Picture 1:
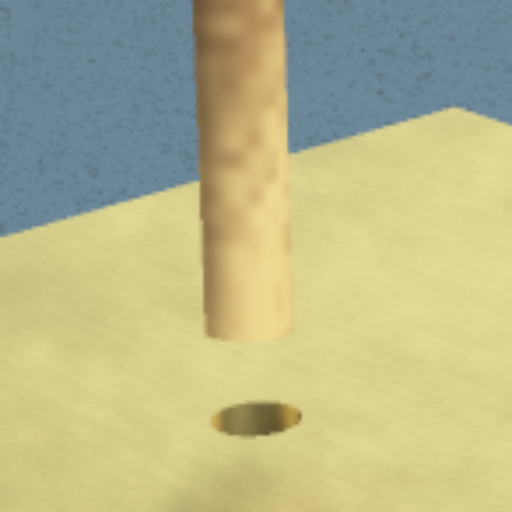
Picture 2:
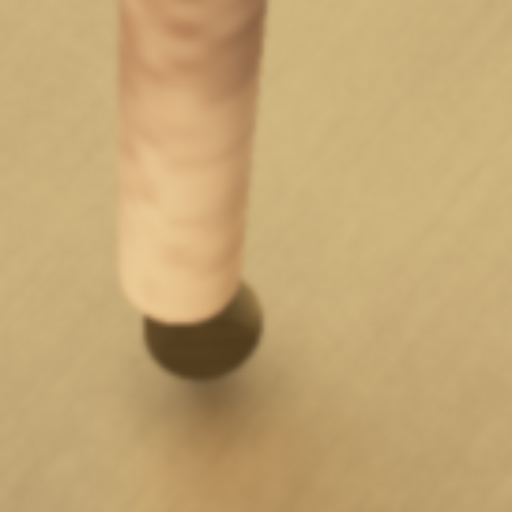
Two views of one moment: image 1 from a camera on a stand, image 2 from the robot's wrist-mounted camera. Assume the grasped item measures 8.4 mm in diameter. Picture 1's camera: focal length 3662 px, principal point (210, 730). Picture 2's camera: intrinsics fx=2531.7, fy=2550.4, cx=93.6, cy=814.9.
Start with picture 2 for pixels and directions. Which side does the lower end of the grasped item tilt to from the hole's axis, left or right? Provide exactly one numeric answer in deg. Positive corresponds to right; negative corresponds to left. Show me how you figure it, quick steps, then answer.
Lower end at (180, 266)
20 mm back along its center line: (187, 108)
If it were straight, that would be at (142, 110)
The difference has a component of 44.6 px right
At about 16.62 px/mm, that's 44.6 / 16.62 = 2.7 mm
Its top leans asin(2.7 / 20) = 8° that way, so its lower end points left
Answer: -8
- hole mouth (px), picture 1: (256, 418)
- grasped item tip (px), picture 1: (249, 331)
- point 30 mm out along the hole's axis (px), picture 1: (233, 116)
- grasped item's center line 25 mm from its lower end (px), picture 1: (240, 66)
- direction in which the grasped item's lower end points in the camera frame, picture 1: [0.04, 0.94, 0.33]
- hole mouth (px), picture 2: (203, 324)
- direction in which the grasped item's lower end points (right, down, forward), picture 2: [0.01, 0.27, 0.96]
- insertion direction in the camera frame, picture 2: [0.15, 0.26, 0.95]
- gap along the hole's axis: 9.1 mm
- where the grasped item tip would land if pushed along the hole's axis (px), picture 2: (194, 327)
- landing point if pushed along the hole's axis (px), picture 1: (256, 421)
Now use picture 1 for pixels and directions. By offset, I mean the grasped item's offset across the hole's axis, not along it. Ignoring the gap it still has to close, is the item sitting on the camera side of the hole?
Yes
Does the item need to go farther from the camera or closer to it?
Farther from the camera, by 0.6 mm.
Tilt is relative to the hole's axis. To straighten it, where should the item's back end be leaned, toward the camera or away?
It should be leaned toward the camera.
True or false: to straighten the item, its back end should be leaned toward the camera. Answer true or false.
true
